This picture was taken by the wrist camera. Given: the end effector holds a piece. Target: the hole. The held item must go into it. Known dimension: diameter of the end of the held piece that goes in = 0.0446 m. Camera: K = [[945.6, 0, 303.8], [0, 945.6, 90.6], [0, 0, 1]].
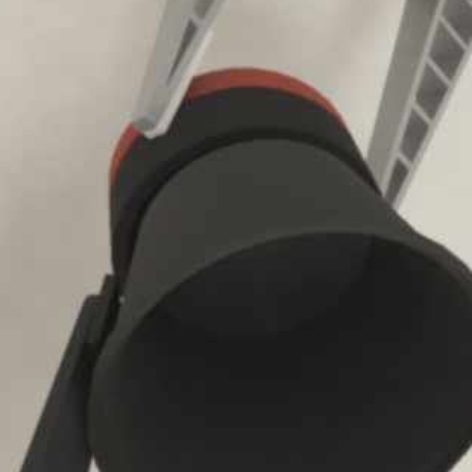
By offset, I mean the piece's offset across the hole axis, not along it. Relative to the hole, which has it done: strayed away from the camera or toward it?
toward

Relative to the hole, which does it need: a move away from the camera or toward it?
away
